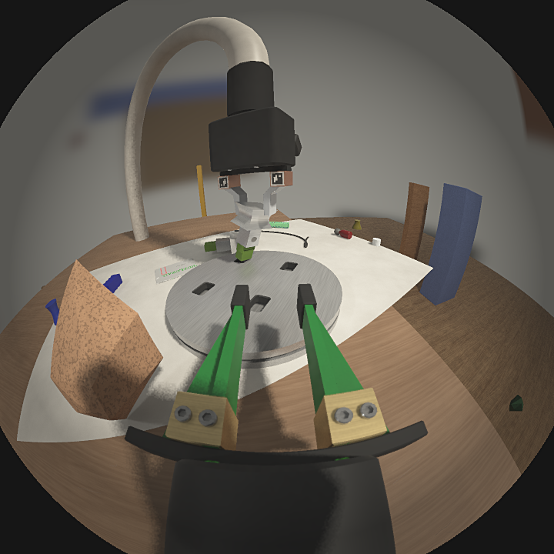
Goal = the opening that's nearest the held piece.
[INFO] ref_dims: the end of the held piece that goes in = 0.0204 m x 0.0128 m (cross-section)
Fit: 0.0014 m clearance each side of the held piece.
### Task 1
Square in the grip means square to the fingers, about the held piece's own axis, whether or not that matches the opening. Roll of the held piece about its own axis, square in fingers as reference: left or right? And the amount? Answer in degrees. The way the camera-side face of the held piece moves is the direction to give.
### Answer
Can't tell exactly from this view: probably between 19° left and 13° right. A closer look or another angle would help.
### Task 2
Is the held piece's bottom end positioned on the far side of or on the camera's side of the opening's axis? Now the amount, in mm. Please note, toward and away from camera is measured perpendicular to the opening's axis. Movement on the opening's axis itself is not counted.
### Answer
Hard to tell from this view: somewhere between 14.0 mm to the camera's side and 1.0 mm to the far side. A closer look or another angle would help.
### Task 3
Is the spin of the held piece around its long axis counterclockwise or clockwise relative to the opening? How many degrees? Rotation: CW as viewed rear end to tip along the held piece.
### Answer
Hard to tell from this view: somewhere between 31° clockwise and 0°. A closer look or another angle would help.
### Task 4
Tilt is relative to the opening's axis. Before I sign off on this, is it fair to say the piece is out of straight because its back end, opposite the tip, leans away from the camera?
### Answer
No
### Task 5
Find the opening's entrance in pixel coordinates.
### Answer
[242, 259]
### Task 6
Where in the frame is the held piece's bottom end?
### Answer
[243, 257]
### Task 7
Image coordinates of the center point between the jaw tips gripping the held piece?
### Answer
[255, 213]
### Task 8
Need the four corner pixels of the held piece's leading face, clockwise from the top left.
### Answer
[235, 256], [245, 254], [251, 258], [241, 261]
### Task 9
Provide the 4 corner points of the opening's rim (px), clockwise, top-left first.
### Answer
[233, 261], [242, 255], [251, 256], [243, 263]
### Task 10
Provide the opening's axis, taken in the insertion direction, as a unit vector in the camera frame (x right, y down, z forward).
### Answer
[0.03, 0.88, 0.48]
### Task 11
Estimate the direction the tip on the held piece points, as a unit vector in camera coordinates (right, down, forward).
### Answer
[-0.29, 0.82, 0.49]
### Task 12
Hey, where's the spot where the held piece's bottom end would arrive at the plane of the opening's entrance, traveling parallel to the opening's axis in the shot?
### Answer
[243, 261]
